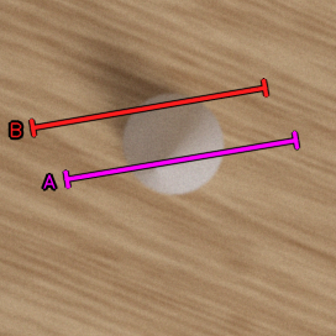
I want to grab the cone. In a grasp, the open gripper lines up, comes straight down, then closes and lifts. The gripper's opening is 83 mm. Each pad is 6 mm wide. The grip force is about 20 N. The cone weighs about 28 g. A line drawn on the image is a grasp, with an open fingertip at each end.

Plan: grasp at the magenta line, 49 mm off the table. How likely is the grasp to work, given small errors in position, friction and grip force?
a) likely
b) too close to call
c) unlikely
a
